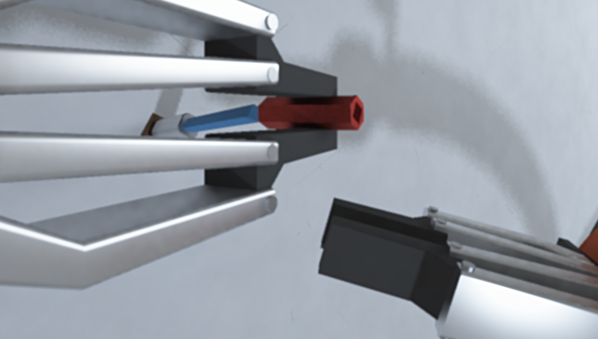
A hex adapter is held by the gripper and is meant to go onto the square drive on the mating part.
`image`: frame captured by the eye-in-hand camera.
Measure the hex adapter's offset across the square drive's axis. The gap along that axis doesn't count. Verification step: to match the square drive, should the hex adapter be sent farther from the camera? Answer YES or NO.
YES

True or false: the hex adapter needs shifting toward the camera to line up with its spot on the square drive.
False

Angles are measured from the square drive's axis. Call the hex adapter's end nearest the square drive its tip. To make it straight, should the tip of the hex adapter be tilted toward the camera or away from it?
The tip should be tilted 18° away from the camera.

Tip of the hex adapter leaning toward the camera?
Yes

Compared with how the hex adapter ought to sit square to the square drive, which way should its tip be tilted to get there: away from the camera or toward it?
Away from the camera

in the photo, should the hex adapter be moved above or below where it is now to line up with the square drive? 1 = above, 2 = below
1

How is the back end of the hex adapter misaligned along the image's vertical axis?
Tilted down
